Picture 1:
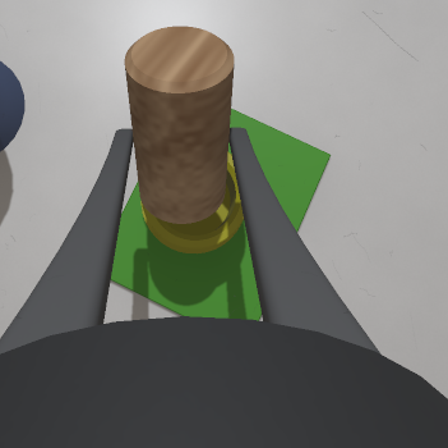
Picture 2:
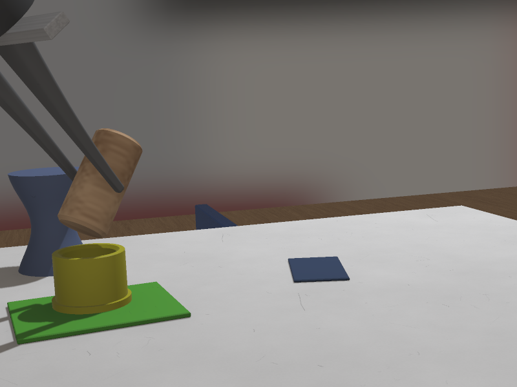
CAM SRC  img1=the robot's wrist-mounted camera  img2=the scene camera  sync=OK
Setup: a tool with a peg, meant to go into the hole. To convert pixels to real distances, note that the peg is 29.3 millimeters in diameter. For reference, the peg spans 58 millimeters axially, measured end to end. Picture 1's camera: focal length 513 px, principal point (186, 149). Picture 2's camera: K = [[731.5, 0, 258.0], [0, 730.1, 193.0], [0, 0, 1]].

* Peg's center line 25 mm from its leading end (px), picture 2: (98, 188)
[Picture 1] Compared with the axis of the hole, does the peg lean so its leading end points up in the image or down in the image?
Down
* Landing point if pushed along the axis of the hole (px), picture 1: (182, 196)
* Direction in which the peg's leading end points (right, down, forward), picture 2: [-0.33, 0.90, -0.29]
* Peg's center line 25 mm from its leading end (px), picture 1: (181, 140)
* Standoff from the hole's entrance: 12.1 mm
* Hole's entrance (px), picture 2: (88, 250)
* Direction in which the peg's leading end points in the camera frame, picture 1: [0.01, 0.70, 0.71]
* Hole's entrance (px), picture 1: (195, 193)
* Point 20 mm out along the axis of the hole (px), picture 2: (86, 215)
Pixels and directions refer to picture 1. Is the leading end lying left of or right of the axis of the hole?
Left
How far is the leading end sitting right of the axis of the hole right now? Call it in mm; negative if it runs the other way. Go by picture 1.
-4.7
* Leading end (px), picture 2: (80, 228)
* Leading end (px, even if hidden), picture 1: (182, 192)
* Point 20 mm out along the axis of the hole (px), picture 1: (196, 187)
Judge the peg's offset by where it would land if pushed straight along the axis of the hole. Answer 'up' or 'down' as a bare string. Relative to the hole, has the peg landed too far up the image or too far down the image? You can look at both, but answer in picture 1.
down
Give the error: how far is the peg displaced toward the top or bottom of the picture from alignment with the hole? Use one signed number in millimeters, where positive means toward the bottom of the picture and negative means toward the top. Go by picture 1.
+1.0 mm
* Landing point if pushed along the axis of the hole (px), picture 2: (82, 249)
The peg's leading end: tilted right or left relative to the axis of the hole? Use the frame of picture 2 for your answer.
Left
